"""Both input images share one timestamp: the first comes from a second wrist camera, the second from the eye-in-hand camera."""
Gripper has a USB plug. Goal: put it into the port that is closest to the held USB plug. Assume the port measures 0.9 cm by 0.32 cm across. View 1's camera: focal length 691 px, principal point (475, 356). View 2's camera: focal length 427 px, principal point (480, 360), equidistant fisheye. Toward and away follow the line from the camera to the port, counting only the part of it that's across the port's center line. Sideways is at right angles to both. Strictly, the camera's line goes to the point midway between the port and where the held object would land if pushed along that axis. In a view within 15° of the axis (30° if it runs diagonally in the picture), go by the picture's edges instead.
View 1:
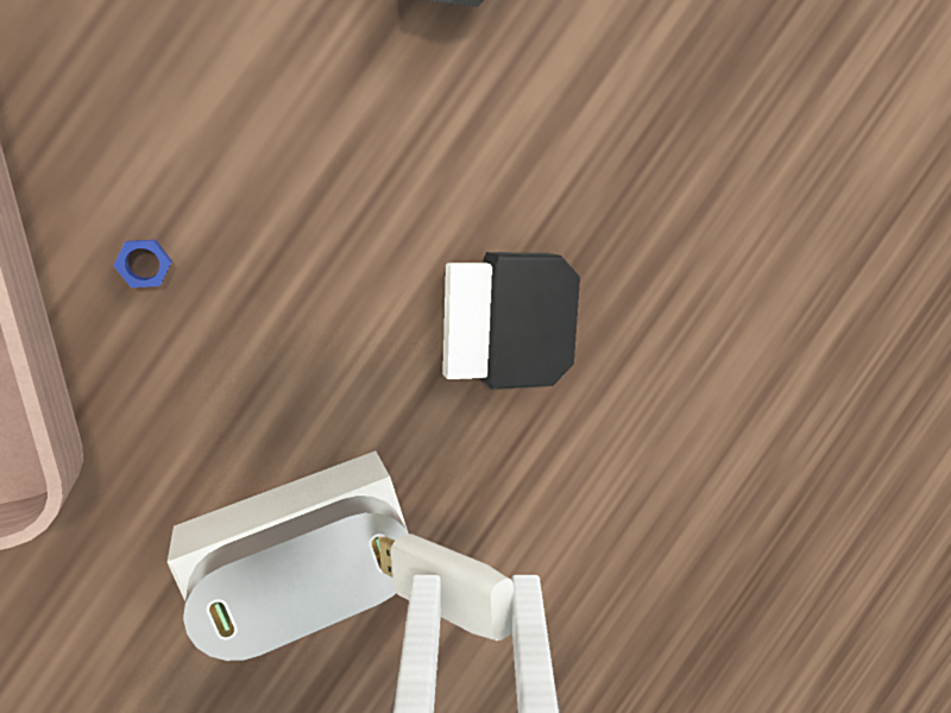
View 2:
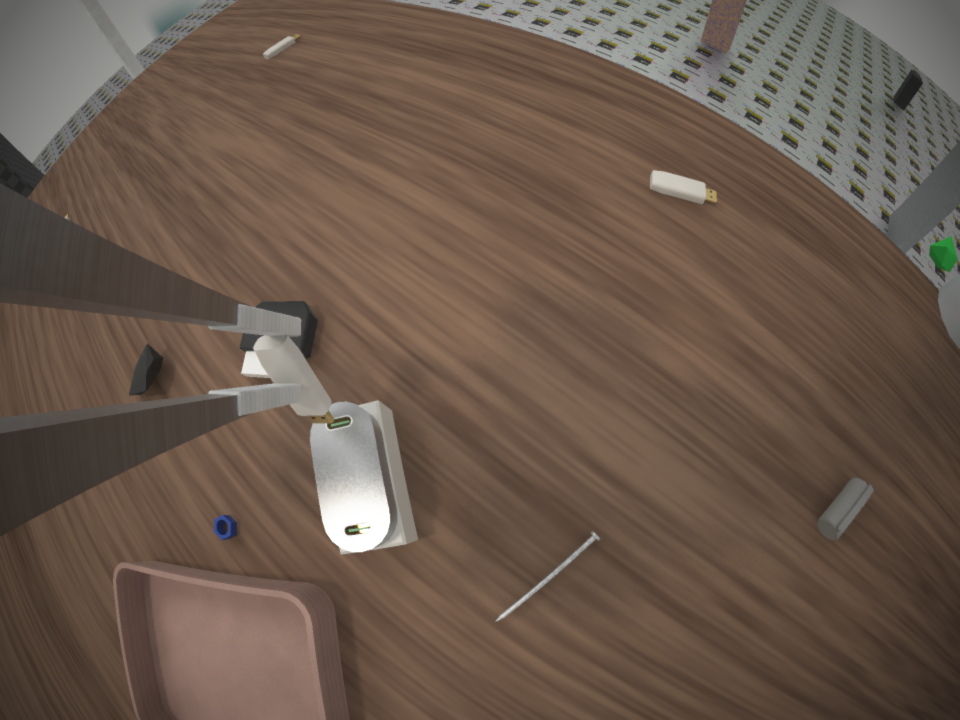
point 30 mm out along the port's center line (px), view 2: (296, 401)
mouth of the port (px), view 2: (338, 422)
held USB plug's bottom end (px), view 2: (323, 420)
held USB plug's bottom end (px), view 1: (384, 554)
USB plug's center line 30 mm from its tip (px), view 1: (481, 599)
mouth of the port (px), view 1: (382, 553)
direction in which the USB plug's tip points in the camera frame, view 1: [-0.68, -0.06, 0.73]
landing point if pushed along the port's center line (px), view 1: (379, 542)
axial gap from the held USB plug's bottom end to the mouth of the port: 5.7 mm
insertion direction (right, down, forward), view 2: [0.08, 0.32, 0.94]
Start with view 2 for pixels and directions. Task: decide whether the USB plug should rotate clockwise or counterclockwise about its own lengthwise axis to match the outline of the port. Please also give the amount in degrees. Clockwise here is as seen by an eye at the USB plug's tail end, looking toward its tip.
counterclockwise, 14 deg
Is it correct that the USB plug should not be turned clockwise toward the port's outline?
Yes
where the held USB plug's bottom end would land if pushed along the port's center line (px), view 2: (330, 424)
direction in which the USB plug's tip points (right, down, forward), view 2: [0.17, 0.68, 0.71]
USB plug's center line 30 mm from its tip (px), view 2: (279, 356)
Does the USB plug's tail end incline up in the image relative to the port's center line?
yes
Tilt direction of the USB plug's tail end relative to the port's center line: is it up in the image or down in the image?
up
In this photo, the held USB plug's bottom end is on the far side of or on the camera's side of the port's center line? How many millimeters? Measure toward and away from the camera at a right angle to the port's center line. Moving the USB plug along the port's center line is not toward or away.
far side, 2.5 mm
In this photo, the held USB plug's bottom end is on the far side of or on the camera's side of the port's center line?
far side
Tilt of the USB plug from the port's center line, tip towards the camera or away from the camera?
towards
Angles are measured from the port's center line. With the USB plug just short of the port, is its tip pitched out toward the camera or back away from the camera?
Out toward the camera
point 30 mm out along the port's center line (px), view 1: (414, 632)
